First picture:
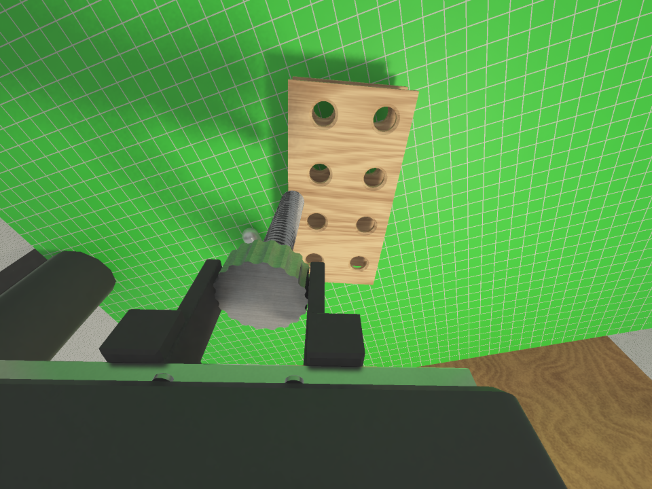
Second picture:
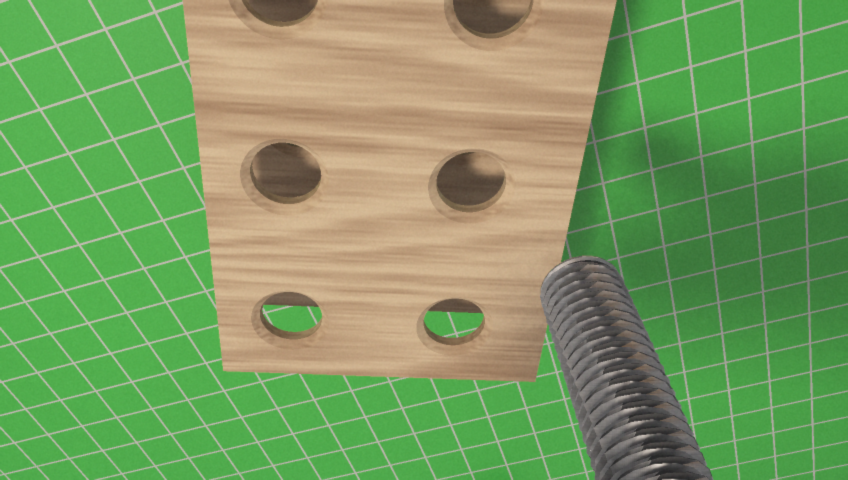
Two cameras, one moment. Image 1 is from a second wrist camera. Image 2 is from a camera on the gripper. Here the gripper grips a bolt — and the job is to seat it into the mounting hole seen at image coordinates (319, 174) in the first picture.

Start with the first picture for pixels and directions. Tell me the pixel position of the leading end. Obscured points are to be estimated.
(293, 200)
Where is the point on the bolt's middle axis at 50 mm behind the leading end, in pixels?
(279, 241)
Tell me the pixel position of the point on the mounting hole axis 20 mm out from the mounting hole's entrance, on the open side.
(319, 184)
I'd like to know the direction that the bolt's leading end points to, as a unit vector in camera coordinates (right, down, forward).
[0.04, -0.56, 0.82]
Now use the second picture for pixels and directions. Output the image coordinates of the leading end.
(579, 286)
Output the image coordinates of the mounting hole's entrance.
(471, 187)
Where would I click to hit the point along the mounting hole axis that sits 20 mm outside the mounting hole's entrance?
(478, 234)
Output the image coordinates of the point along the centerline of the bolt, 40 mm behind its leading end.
(643, 454)
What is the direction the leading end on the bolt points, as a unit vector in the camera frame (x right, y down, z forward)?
[-0.06, -0.57, 0.82]
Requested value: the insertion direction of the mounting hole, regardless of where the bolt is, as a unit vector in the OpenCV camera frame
[-0.02, -0.57, 0.82]
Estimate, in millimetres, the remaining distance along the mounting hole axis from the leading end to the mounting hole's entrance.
42 mm
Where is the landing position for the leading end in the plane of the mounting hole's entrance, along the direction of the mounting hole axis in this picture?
(545, 176)
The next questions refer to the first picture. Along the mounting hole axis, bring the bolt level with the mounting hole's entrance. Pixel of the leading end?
(298, 177)
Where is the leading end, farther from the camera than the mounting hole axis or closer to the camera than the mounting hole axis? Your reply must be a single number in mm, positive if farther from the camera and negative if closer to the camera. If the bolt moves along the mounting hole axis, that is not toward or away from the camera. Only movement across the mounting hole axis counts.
5
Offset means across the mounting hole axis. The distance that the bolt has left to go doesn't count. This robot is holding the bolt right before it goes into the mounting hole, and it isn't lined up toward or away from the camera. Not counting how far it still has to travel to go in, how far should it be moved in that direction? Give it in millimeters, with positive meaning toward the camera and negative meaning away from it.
+5 mm
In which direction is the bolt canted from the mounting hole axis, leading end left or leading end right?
right
